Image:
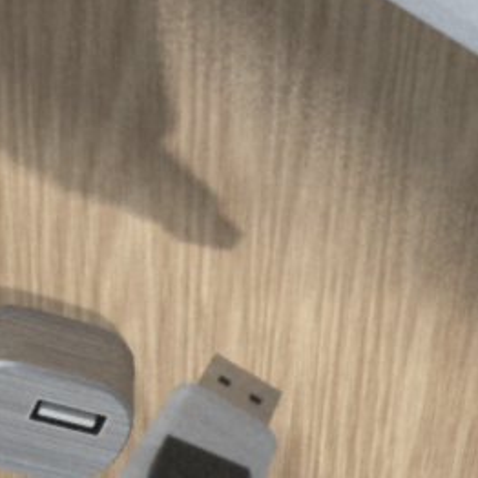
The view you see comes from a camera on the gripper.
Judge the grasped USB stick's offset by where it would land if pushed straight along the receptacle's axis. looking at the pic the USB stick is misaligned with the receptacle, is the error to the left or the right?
to the right
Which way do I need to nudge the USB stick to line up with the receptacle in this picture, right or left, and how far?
Left, 27.7 mm
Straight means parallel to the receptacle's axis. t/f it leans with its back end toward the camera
true
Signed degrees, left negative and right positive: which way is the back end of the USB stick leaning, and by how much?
-20°
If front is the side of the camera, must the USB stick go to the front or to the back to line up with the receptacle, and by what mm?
To the back, 17.2 mm.
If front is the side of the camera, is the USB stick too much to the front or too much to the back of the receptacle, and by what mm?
Too much to the front, 17.2 mm.
